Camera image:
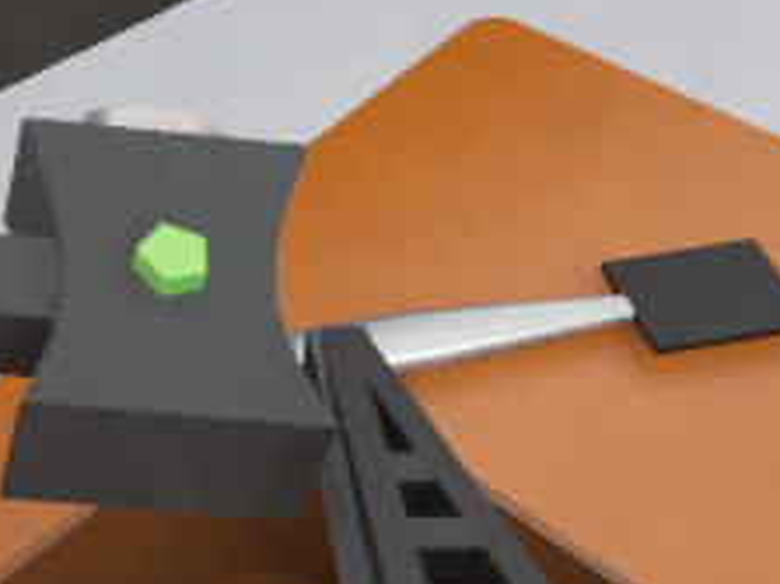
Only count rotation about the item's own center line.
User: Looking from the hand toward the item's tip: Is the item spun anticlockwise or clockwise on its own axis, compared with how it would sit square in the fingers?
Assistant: Clockwise
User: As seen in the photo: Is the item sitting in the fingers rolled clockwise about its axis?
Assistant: Yes
